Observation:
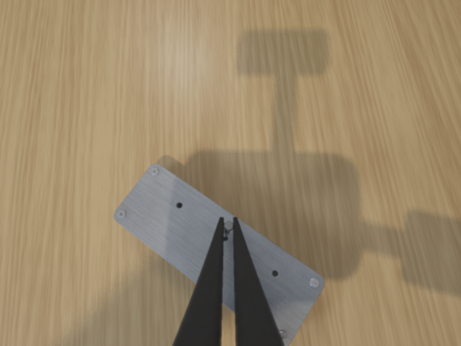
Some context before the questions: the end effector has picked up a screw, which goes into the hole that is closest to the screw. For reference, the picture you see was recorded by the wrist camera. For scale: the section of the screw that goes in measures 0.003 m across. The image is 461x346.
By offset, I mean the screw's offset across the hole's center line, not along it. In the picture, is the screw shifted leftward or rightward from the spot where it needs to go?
It's shifted rightward.
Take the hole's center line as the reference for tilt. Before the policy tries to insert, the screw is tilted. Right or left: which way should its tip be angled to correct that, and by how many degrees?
Right, 9 degrees
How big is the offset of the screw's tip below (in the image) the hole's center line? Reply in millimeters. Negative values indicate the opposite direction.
-1.5
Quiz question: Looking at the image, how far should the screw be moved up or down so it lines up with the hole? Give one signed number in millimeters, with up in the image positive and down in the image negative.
-1.5 mm
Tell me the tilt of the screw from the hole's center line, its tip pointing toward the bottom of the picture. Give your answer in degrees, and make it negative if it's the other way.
6
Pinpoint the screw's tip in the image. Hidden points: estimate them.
(226, 234)
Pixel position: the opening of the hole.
(225, 237)
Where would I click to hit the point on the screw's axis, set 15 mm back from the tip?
(227, 228)
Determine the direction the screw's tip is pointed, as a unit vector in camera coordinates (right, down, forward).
[-0.07, 0.40, 0.91]
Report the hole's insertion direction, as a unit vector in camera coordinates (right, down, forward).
[0.09, 0.30, 0.95]
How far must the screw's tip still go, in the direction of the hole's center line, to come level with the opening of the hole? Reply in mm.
Can't tell exactly when looking along the axis: about 0 to 17 mm. A look from the side would help.
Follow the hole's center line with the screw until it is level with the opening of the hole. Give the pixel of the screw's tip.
(226, 235)
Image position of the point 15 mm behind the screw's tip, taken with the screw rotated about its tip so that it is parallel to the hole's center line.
(223, 231)
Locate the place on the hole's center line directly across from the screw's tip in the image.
(224, 237)
